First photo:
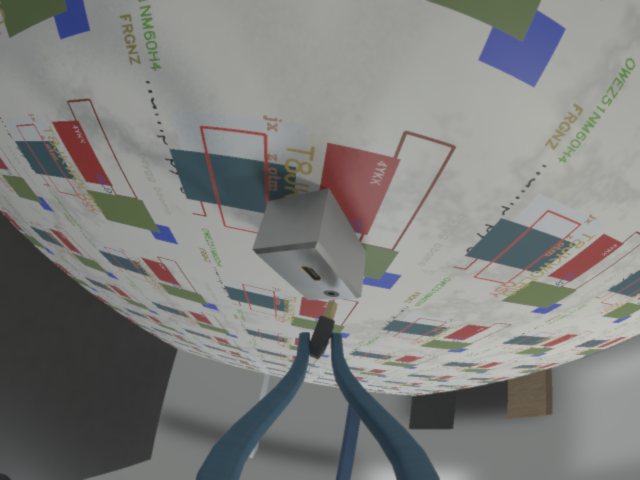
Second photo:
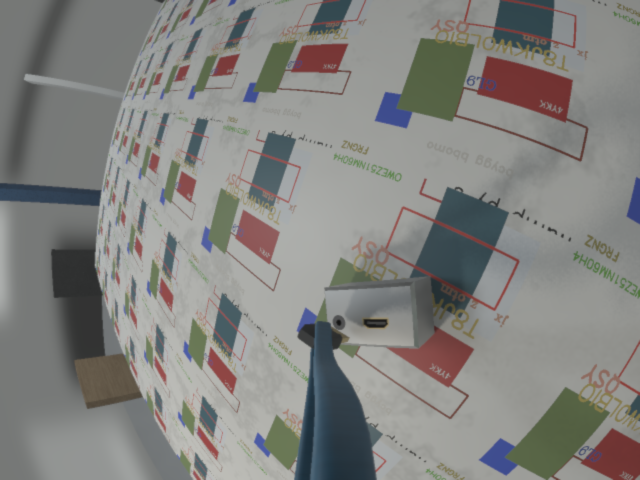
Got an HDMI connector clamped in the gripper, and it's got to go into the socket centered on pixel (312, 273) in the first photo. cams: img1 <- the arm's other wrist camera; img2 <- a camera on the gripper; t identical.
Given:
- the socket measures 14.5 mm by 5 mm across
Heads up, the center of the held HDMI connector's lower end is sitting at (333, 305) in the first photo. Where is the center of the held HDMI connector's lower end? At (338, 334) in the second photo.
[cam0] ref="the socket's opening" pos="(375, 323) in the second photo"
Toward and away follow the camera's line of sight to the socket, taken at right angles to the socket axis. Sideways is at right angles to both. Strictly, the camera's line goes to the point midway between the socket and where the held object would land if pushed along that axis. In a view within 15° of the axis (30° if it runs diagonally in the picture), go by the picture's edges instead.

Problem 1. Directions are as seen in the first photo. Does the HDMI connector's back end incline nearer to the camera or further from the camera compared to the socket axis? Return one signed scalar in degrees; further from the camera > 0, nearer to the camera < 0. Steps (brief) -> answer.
If it were straight, the HDMI connector would be seen about 70° from end-on
It's seen about 72° from end-on
Its back end leans 72 - 70 = 2° further from the camera, so its tip points nearer to the camera
Answer: 2

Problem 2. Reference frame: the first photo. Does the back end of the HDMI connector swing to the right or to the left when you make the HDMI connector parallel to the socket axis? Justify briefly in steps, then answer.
Tip at (333, 305)
20 mm back along its center line: (319, 341)
If it were straight, that would be at (327, 343)
The difference has a component of 7.5 px to the left
At about 2.06 px/mm, that's 7.5 / 2.06 = 3.6 mm
Its back end leans asin(3.6 / 20) = 10° that way, so its tip points to the right
Answer: Right

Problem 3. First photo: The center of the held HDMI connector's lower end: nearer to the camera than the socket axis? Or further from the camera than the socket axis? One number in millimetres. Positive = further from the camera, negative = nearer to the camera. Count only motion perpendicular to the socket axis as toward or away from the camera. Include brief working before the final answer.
The first photo: tip at (333, 305), socket at (312, 273)
The second photo: tip at (338, 334), socket at (375, 323)
Let g be the gap along the axis, d the offset away from the first photo's camera, and s the offset to the right in the first photo
s ≈ 12.9 mm
In the first photo it looks 13.9 mm out along the axis: 0.9 g + 0.43 d - 0.02 s = 13.9
In the second photo it looks -2.9 mm across the axis (down is positive): -0.79 d + 0.61 s = -2.9
Solving: g = 9.2 mm, d = 13.6 mm
Answer: 13.6

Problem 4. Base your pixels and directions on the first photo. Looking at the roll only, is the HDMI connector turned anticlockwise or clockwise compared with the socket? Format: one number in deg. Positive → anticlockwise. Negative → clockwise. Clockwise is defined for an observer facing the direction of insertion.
-26
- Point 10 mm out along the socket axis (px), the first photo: (308, 292)
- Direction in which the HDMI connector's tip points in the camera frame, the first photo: [0.34, -0.81, 0.47]
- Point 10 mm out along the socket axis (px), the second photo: (366, 327)
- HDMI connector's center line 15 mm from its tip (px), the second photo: (322, 336)
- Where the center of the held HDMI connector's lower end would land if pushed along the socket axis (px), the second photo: (347, 331)
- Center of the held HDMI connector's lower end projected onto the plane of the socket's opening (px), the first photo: (335, 289)
